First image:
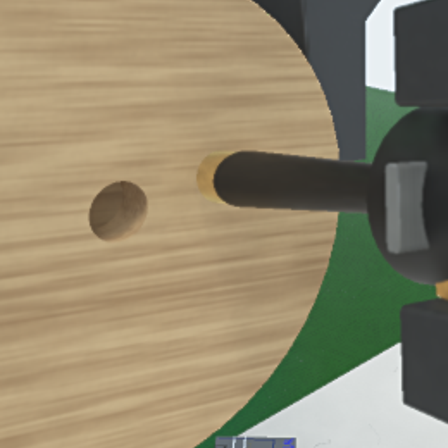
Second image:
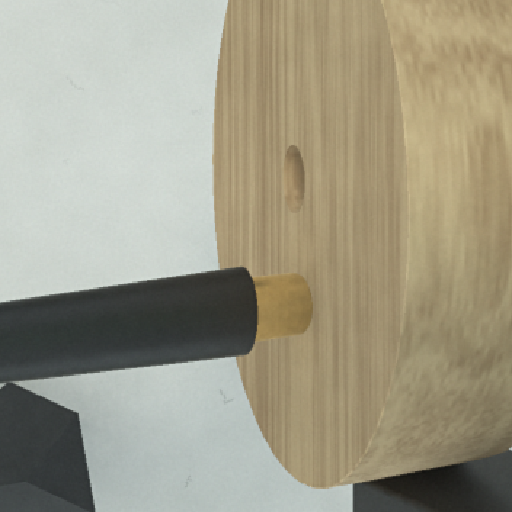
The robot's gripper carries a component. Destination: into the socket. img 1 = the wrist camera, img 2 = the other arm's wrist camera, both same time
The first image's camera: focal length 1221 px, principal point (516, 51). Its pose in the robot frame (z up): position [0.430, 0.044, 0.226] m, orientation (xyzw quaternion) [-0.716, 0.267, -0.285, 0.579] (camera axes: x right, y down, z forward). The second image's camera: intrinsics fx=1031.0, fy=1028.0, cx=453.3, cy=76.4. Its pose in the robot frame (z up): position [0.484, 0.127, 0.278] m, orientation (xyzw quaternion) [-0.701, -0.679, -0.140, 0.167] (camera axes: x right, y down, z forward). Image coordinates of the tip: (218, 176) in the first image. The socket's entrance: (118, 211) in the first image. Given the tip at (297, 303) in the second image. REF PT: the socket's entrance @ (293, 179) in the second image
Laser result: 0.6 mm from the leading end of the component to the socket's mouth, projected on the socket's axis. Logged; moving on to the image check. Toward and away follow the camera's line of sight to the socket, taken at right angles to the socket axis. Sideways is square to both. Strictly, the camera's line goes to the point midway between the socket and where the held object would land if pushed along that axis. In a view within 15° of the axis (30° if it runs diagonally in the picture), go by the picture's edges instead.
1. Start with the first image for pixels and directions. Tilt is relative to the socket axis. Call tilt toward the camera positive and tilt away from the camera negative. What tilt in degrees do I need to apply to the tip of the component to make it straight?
+5.8°

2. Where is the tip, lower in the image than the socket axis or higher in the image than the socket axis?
higher

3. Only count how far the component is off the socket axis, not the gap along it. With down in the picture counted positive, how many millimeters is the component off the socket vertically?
-8 mm

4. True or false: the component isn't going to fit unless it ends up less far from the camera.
True

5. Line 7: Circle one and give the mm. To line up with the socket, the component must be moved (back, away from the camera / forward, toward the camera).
Forward, toward the camera, 9 mm

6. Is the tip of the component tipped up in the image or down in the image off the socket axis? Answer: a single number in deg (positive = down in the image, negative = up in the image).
9.0
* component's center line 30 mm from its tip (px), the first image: (391, 189)
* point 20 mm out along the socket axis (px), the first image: (223, 265)
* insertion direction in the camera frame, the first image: [-0.70, -0.15, 0.70]
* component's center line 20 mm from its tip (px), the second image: (73, 333)
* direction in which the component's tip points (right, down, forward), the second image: [0.79, 0.02, 0.61]
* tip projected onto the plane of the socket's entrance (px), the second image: (303, 302)
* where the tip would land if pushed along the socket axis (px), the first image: (215, 175)
